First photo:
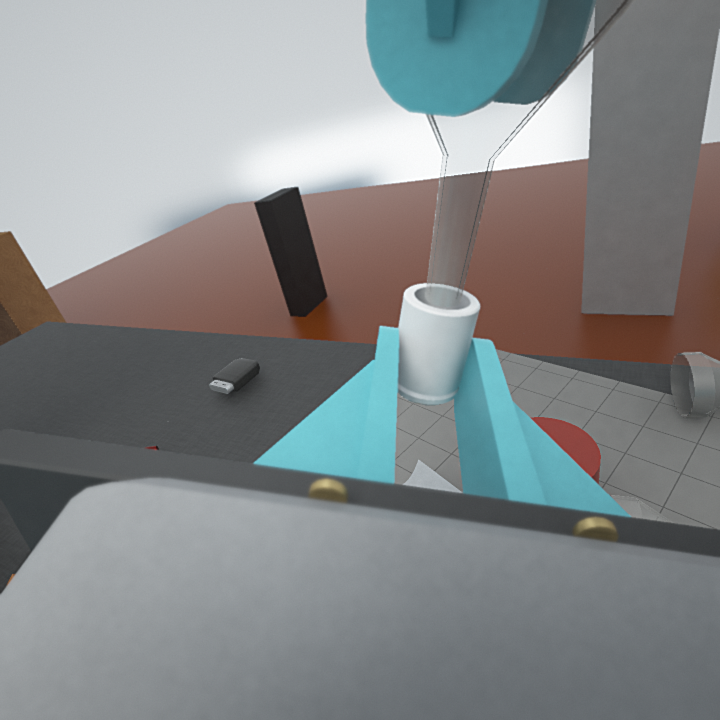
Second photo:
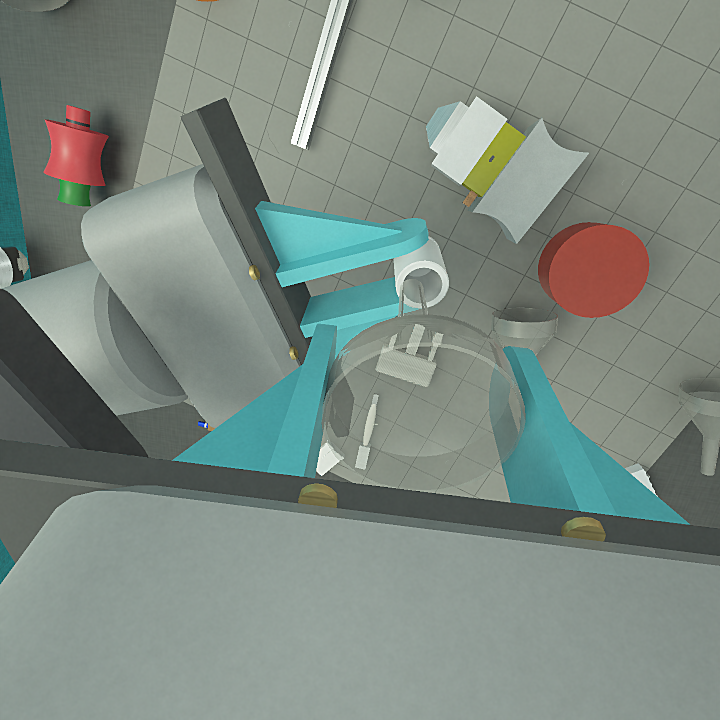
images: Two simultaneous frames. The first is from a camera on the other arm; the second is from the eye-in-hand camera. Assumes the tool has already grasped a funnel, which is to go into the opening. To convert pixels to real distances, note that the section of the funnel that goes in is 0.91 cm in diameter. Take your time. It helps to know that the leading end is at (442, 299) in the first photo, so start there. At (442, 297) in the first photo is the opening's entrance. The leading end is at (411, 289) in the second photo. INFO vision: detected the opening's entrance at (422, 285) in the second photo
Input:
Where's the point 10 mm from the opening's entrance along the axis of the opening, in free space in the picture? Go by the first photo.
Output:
(451, 252)
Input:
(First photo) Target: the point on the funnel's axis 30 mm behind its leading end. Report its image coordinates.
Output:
(471, 141)
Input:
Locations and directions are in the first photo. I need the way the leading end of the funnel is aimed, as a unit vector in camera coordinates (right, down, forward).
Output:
[-0.05, 0.84, 0.54]
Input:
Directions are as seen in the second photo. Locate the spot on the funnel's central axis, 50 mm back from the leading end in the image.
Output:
(418, 390)
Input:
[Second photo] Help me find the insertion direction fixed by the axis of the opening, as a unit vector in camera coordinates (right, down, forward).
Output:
[0.04, -0.58, 0.81]
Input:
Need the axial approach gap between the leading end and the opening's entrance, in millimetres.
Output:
1.1 mm
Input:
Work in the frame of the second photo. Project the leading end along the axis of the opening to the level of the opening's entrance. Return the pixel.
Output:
(411, 287)
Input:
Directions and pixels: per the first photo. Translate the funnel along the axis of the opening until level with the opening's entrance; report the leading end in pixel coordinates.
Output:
(441, 304)
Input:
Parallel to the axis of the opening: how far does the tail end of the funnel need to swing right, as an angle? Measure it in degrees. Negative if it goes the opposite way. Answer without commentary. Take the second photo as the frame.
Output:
2
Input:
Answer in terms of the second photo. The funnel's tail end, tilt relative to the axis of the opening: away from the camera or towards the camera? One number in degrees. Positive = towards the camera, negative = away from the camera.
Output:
2
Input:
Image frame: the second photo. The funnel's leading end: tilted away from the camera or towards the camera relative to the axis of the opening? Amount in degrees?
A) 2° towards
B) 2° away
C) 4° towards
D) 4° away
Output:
B
